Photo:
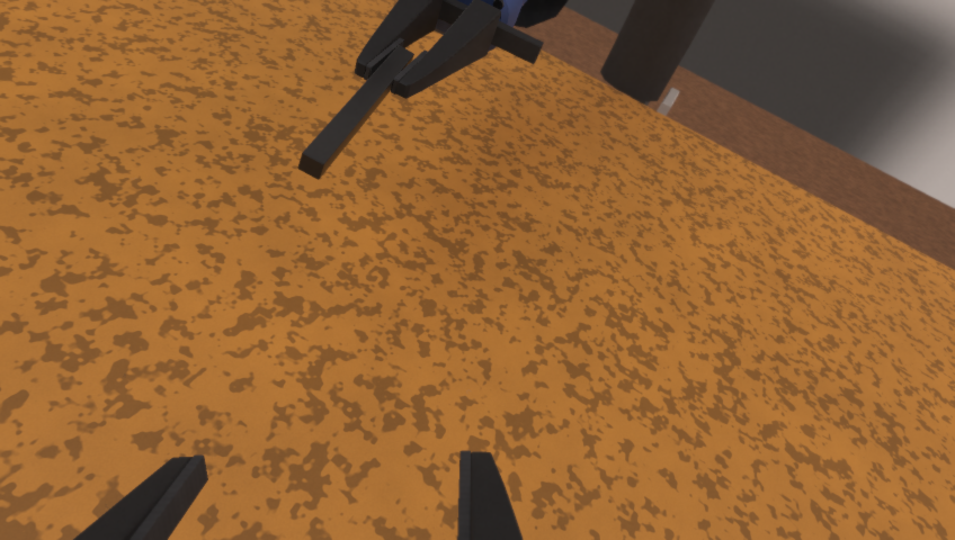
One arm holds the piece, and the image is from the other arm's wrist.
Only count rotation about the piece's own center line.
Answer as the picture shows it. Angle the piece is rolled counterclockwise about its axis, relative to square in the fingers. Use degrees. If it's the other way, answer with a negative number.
-8

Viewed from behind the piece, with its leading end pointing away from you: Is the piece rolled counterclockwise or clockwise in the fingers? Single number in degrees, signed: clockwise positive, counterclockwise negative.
-8

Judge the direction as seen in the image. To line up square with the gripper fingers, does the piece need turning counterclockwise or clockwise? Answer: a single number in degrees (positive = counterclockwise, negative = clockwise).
8
